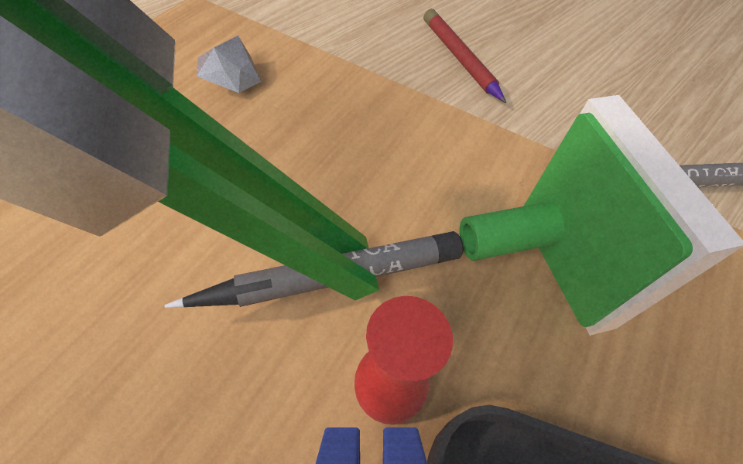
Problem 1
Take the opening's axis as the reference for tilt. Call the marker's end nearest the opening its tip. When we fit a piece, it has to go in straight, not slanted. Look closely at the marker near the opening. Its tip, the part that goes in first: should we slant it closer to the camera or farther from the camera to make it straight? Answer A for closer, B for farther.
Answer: A

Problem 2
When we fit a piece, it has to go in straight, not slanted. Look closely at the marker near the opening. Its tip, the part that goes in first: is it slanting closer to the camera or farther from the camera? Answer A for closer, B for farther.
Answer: B

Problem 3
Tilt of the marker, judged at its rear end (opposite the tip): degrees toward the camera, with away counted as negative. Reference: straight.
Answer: 3°

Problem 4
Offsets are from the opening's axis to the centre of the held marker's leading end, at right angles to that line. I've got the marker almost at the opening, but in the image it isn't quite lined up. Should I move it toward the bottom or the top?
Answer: top

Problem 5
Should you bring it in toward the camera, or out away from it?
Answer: In toward the camera

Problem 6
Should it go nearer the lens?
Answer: Yes
